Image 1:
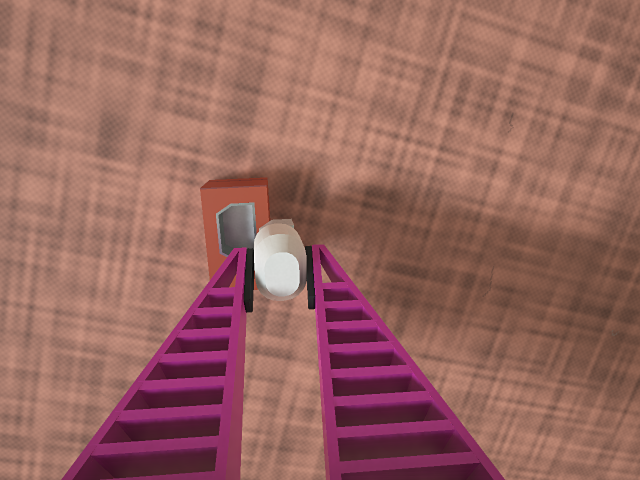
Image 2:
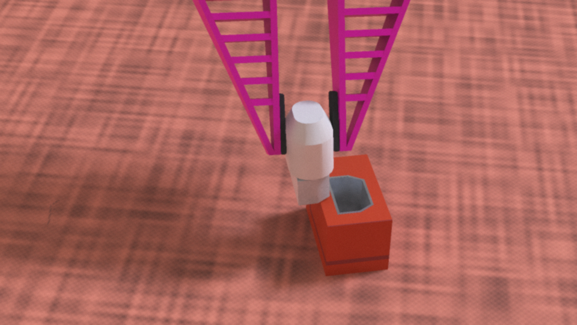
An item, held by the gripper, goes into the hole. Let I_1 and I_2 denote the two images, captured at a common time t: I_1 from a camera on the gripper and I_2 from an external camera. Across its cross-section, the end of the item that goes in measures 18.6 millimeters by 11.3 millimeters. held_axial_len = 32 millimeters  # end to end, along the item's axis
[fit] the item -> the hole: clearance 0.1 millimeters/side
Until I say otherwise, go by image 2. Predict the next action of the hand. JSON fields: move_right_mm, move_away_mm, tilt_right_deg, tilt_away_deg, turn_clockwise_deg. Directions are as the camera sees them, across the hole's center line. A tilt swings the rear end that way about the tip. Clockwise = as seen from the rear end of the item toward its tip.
{"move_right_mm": 14.0, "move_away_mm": -2.2, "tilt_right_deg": 3, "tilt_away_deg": 1, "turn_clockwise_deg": -1}
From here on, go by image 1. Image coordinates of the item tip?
(276, 245)
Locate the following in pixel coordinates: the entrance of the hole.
(237, 232)
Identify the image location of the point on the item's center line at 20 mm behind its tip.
(279, 262)
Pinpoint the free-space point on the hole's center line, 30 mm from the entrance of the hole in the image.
(228, 258)
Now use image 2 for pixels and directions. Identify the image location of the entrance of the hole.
(350, 193)
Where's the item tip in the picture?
(310, 187)
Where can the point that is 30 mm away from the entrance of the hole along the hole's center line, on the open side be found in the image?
(354, 122)
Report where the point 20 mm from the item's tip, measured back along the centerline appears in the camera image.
(308, 140)
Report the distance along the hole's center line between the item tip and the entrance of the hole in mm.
0.4 mm
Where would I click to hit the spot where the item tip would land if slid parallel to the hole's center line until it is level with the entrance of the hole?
(310, 188)
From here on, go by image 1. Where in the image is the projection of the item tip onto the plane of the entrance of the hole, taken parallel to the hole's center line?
(276, 245)
